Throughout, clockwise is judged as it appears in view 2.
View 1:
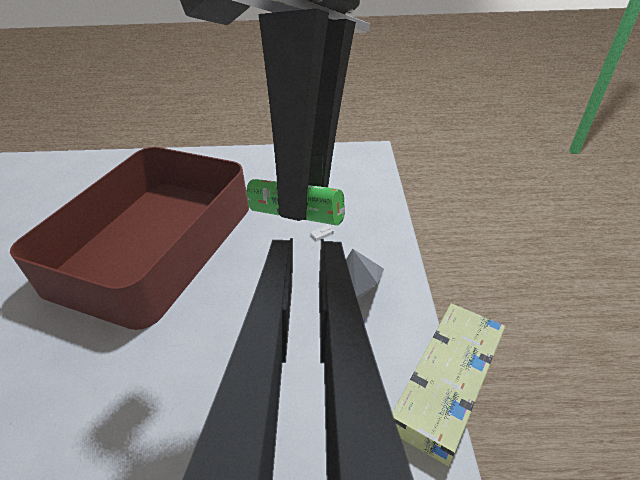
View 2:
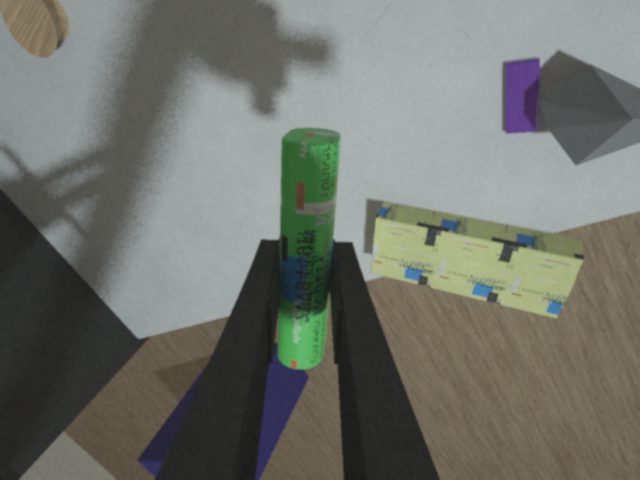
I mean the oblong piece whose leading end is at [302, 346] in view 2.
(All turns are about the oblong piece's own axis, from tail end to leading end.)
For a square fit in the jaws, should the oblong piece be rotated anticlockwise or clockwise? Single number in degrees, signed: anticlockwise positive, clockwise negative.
8.4
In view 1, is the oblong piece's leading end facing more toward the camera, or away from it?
Toward
